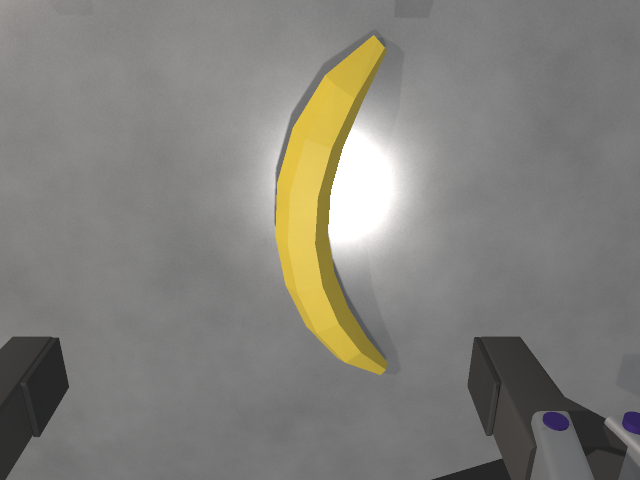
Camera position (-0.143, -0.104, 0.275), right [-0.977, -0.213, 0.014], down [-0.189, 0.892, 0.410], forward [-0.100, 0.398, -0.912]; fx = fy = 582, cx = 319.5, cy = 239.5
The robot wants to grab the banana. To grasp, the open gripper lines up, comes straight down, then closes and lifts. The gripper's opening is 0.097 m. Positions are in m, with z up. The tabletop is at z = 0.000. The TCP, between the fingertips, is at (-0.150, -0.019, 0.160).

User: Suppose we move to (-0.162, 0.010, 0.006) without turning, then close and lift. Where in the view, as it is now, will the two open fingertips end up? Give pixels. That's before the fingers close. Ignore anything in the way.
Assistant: (204, 229) and (397, 229)

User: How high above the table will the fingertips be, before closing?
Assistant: 0.006 m

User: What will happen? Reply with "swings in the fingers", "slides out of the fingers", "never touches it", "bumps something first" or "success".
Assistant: success

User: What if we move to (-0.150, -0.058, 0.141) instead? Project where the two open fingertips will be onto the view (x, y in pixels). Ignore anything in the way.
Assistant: (100, 187) and (500, 189)

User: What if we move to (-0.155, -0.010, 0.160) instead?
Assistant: (82, 395) and (475, 395)
